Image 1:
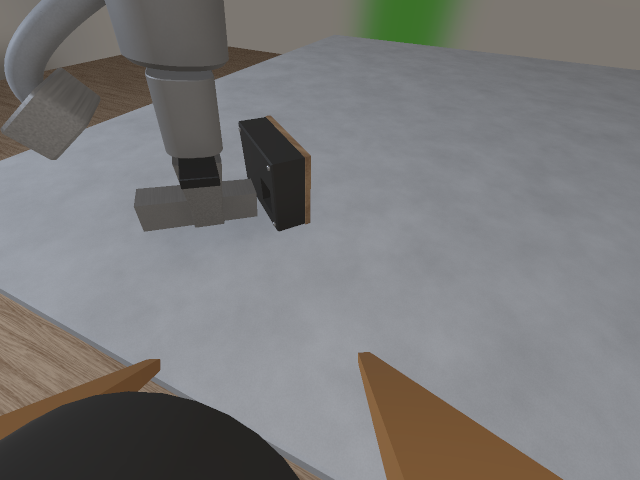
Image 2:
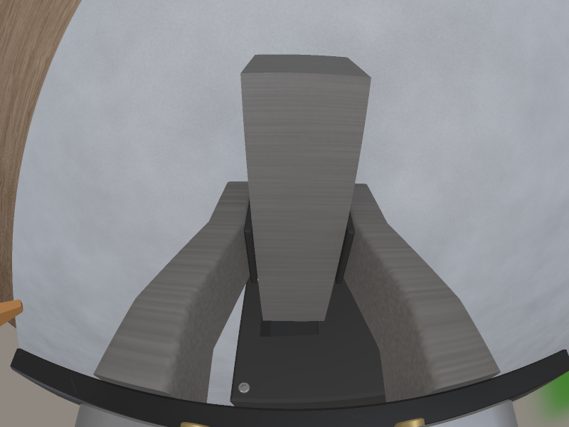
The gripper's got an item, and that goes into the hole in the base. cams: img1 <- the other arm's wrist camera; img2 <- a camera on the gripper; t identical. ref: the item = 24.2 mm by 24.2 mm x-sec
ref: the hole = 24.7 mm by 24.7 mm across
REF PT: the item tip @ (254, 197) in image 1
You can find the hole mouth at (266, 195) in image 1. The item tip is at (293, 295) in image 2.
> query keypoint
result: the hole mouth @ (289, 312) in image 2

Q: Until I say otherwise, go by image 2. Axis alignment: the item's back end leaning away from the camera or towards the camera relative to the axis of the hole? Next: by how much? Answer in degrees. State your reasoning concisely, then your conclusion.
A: If it were straight, the item would be seen about 38° from end-on
It's seen about 33° from end-on
Its back end leans 38 - 33 = 5° towards the camera, so its tip points away from the camera
Answer: Towards, 5°
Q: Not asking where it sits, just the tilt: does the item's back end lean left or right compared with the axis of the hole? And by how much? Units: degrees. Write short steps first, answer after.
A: Tip at (293, 295)
50 mm back along its center line: (298, 200)
If it were straight, that would be at (279, 192)
The difference has a component of 16.7 px right
At about 3.38 px/mm, that's 16.7 / 3.38 = 4.9 mm
Its back end leans asin(4.9 / 50) = 6° that way, so its tip points left
Answer: Right, 6°
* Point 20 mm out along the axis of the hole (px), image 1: (244, 200)
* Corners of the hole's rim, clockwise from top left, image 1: (260, 176), (269, 190), (272, 213), (263, 199)
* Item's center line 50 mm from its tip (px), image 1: (193, 204)
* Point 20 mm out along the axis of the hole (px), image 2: (284, 283)
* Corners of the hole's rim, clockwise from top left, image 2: (263, 291), (315, 289), (318, 334), (259, 336)
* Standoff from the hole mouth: 10.5 mm
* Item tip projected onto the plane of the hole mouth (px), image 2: (295, 309)
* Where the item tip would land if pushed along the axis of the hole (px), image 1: (265, 194)
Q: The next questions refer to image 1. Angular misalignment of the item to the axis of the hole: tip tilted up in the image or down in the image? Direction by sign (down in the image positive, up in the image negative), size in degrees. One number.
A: 8
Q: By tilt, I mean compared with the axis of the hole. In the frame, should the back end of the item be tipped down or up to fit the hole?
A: down
